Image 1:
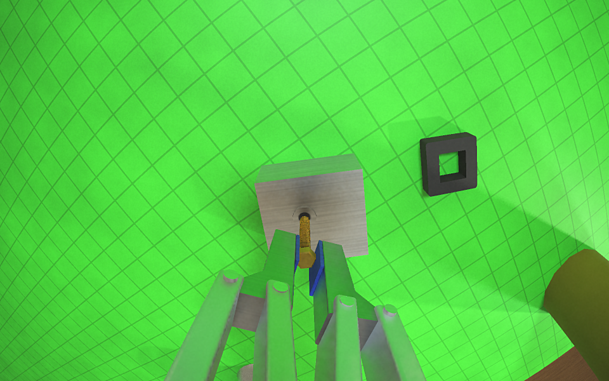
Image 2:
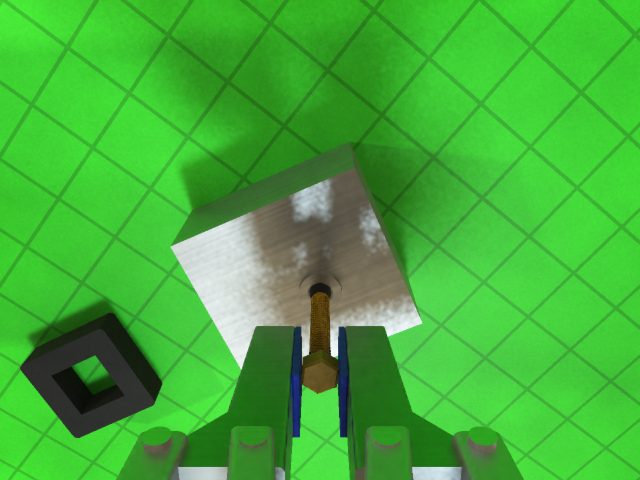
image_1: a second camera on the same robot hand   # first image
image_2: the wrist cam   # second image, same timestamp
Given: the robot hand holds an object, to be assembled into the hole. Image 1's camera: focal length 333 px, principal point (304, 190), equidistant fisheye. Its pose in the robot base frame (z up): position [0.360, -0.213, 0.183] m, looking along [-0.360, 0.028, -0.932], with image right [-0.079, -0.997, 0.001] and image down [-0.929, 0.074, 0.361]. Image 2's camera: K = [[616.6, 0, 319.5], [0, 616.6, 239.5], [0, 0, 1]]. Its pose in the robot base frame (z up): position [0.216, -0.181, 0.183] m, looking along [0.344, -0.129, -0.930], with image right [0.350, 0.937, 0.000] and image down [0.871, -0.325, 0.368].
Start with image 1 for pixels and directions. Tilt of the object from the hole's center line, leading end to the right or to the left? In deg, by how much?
0°
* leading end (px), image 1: (304, 220)
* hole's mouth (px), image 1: (304, 218)
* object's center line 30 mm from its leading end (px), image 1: (304, 252)
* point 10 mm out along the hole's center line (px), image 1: (304, 227)
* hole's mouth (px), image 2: (320, 293)
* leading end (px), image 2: (320, 300)
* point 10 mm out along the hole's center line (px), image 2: (320, 311)
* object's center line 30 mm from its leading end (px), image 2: (319, 361)
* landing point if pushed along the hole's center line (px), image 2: (320, 294)
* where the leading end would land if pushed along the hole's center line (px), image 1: (304, 217)
